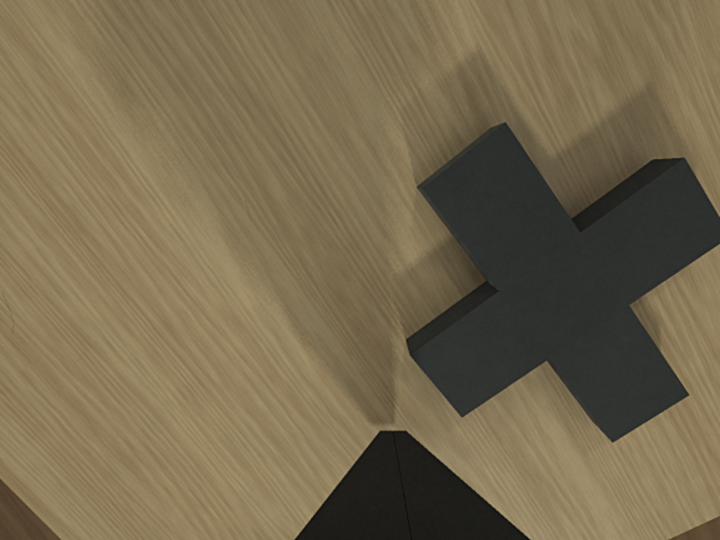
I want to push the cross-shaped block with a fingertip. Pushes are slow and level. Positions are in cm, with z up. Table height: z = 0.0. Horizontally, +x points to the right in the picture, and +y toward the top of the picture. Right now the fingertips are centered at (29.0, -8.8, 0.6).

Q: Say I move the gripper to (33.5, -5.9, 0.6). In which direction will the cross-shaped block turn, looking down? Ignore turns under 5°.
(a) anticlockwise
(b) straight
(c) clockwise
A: a

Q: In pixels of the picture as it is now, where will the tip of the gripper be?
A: (529, 369)

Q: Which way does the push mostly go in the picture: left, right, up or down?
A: right

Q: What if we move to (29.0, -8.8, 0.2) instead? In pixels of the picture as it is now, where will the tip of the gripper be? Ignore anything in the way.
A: (391, 438)

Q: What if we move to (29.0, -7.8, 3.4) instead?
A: (401, 481)
